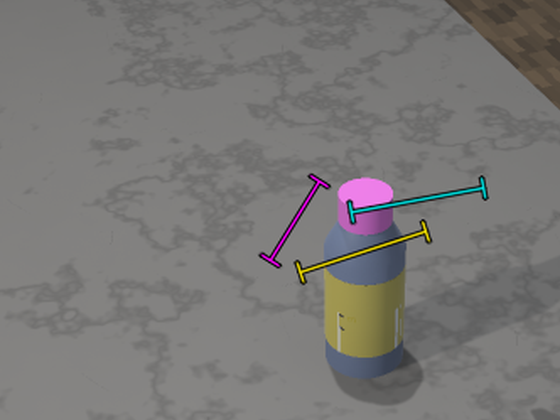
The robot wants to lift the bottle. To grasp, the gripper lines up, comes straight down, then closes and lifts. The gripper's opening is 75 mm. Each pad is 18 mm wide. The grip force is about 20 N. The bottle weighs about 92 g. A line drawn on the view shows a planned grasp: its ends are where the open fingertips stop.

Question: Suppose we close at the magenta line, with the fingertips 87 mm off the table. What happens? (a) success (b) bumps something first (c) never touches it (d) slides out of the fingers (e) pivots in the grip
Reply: c
